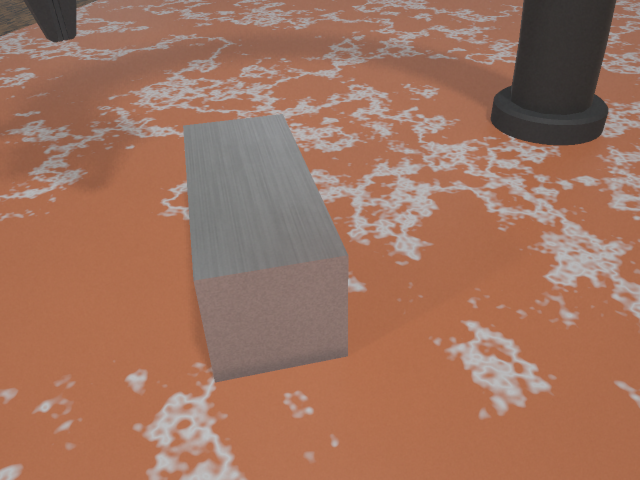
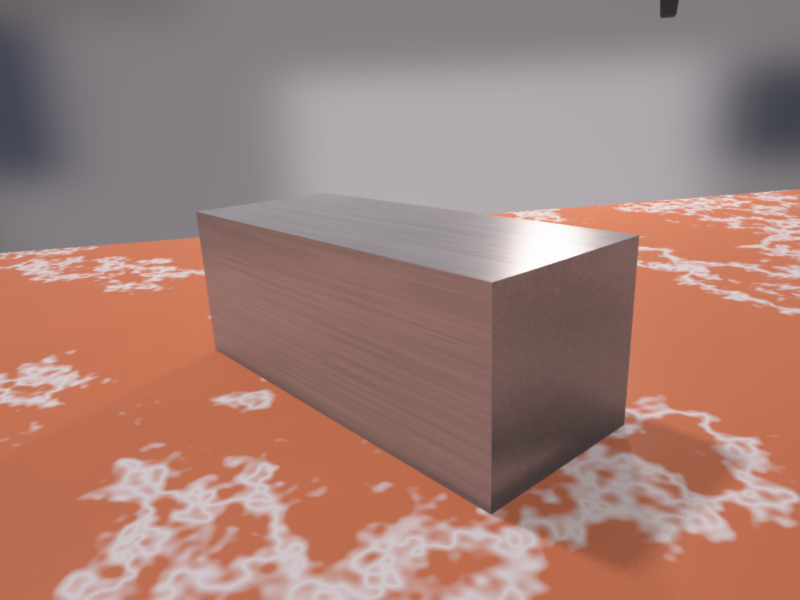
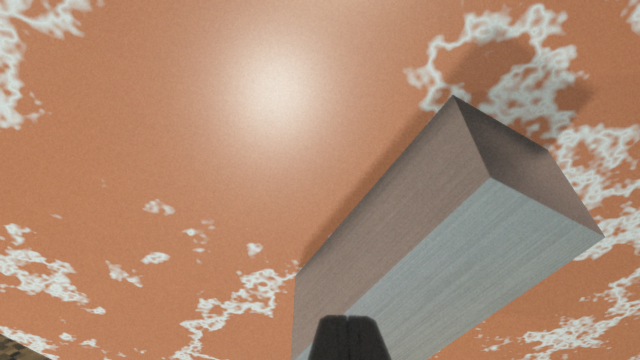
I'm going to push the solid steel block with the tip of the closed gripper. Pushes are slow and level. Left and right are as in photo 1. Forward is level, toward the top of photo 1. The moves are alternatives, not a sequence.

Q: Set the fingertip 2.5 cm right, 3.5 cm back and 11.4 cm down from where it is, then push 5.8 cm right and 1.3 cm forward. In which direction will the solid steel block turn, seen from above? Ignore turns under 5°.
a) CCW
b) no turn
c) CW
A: c

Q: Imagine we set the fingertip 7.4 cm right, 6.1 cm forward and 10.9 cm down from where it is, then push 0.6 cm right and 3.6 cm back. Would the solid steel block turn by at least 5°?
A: No

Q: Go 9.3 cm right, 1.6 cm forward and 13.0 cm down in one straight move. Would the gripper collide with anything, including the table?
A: Yes

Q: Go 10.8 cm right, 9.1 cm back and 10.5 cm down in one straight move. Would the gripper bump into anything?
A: Yes.
